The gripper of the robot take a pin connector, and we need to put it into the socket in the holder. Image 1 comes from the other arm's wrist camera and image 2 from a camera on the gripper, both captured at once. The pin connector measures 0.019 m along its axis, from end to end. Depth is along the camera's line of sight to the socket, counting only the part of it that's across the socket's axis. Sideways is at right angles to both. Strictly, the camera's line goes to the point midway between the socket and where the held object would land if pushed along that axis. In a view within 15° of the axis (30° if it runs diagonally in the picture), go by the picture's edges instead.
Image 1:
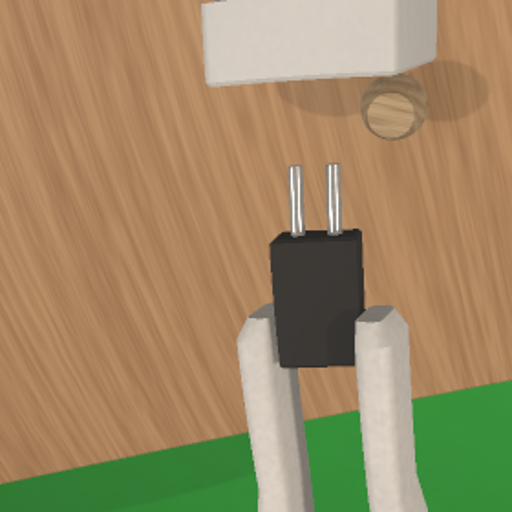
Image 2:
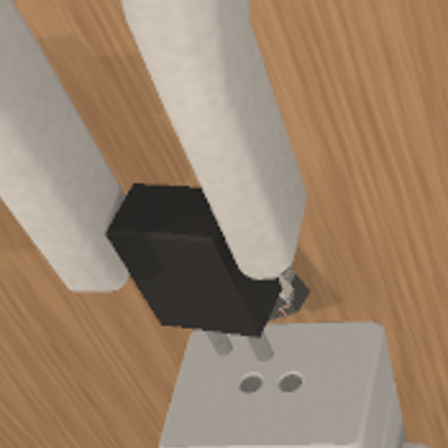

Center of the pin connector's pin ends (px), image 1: (314, 165)
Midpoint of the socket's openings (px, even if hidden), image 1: (325, 70)
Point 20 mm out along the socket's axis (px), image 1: (339, 275)
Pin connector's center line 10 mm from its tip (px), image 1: (318, 273)
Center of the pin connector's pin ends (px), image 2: (244, 351)
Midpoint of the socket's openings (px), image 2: (270, 382)
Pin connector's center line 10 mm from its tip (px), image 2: (208, 281)
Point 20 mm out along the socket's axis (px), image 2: (210, 221)
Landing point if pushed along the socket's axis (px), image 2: (267, 410)
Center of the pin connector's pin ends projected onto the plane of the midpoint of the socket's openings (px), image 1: (308, 75)
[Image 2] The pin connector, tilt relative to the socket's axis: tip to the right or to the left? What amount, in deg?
3° right
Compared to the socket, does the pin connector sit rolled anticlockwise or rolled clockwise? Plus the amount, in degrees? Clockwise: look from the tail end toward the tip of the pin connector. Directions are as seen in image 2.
12° clockwise
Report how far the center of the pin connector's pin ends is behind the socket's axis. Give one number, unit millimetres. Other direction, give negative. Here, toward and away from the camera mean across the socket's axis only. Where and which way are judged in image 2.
-2.9
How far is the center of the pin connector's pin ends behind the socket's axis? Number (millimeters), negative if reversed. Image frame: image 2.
-2.9
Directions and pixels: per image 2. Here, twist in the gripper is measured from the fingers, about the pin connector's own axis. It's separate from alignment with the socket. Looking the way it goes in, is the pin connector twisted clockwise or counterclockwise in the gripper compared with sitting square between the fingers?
It's twisted clockwise in the gripper.
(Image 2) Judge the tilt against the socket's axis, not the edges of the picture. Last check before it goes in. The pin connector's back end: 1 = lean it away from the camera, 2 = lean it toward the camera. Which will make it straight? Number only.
1
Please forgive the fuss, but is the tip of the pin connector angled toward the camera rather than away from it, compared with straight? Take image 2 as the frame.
No
